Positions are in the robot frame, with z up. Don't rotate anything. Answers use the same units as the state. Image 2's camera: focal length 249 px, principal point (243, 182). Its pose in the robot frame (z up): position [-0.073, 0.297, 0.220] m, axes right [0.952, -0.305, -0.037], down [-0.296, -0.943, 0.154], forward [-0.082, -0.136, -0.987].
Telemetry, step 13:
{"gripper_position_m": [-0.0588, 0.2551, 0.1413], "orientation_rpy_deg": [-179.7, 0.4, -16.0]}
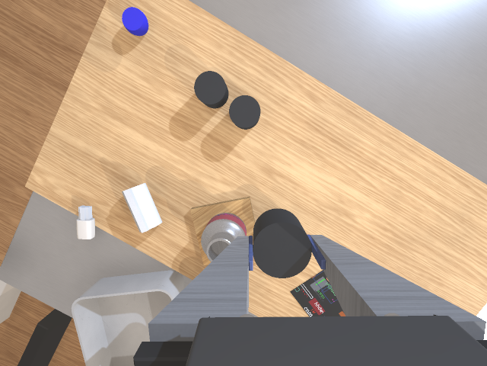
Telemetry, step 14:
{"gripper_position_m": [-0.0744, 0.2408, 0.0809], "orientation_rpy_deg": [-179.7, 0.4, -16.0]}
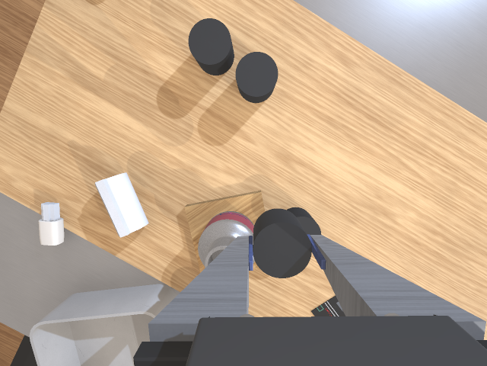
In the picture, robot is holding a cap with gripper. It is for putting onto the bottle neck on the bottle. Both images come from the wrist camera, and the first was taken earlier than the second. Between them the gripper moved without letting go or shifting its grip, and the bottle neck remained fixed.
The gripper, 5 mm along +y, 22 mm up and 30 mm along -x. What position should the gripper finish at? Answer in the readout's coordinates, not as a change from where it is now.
[-0.1044, 0.2458, 0.1029]
